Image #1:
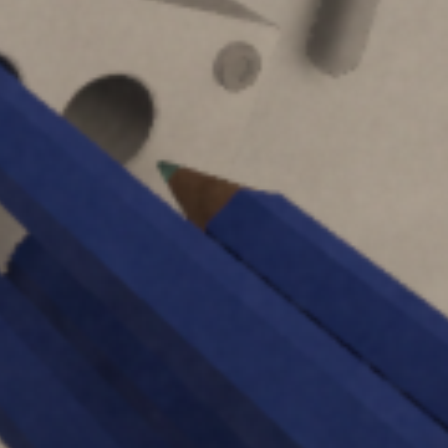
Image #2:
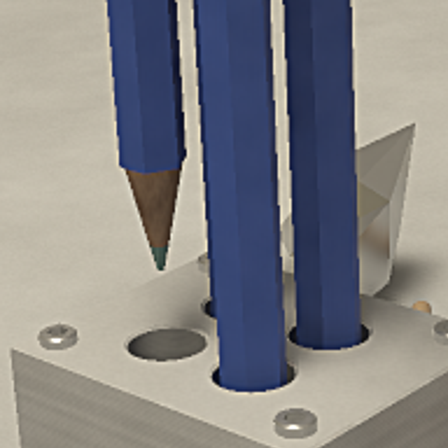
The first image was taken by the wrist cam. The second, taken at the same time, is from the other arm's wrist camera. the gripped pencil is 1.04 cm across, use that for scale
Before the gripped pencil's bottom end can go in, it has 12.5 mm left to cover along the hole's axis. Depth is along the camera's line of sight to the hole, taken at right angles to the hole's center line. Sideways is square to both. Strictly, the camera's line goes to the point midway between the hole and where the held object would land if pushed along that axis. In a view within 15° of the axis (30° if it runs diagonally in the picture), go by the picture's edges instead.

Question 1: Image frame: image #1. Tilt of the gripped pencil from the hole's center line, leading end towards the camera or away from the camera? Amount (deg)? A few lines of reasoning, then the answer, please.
If it were straight, the gripped pencil would be seen about 39° from end-on
It's seen about 39° from end-on
Its back end leans 39 - 39 = 0°
Answer: 0°

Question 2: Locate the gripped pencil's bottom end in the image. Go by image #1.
(161, 164)

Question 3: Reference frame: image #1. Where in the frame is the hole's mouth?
(108, 126)

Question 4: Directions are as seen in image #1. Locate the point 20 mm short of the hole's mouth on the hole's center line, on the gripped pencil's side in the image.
(196, 196)

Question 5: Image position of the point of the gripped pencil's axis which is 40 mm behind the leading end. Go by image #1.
(374, 333)

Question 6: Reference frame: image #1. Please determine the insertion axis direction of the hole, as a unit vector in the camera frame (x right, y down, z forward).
[-0.63, -0.26, 0.73]

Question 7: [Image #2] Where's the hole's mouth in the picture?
(166, 342)

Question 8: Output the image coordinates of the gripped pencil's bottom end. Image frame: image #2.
(160, 269)

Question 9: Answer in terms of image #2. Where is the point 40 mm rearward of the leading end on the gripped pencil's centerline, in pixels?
(142, 15)

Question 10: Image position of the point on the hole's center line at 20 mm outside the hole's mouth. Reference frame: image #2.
(158, 223)

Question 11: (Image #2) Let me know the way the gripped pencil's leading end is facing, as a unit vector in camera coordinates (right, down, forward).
[0.10, 0.92, 0.37]

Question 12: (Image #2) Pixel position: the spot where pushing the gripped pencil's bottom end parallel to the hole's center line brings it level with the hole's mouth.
(166, 343)

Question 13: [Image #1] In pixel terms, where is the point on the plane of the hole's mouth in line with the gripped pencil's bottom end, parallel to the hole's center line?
(107, 122)
